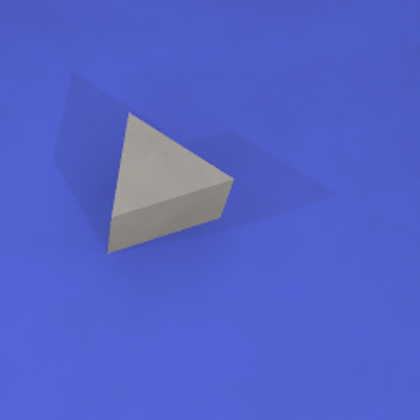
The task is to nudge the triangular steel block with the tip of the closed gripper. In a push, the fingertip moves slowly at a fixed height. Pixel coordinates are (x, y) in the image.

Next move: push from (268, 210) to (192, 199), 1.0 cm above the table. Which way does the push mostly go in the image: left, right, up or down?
left

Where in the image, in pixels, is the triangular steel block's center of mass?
(154, 188)

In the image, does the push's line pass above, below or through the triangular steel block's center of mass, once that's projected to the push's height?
Through it

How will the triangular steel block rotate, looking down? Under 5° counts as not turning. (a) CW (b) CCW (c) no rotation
c
